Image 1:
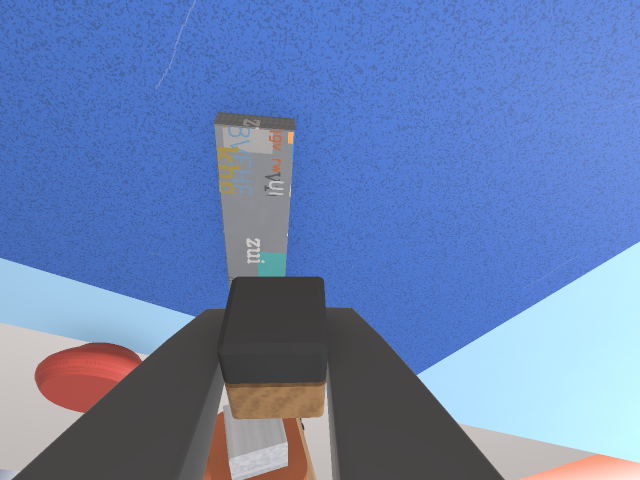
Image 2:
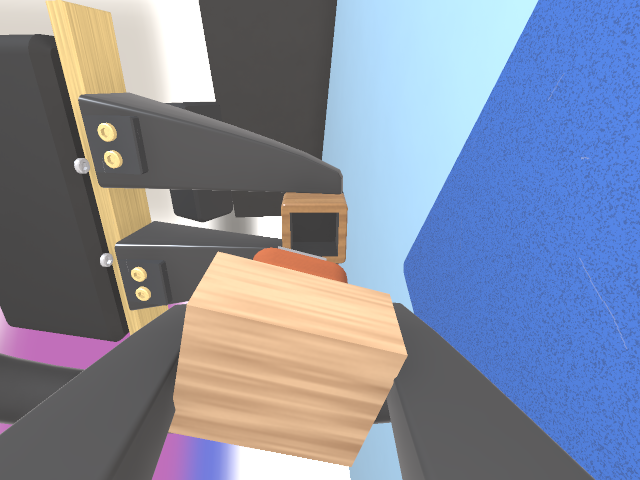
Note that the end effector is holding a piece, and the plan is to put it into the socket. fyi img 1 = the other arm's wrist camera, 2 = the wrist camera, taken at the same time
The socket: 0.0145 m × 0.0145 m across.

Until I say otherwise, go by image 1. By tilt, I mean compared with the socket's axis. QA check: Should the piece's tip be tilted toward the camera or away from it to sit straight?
The tip should be tilted 2° toward the camera.

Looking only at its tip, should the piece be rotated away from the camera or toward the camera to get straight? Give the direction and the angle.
Toward the camera, 2°

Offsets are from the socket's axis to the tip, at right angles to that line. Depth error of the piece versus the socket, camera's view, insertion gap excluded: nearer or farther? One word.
nearer

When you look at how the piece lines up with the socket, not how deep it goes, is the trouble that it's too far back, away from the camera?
No

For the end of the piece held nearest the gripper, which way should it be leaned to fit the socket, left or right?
right

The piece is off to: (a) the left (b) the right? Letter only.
a
